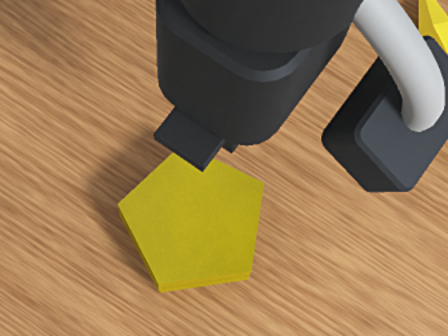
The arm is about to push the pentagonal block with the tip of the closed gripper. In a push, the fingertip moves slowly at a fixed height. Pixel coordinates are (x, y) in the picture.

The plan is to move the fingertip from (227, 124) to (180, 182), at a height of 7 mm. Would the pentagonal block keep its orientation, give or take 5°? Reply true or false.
false
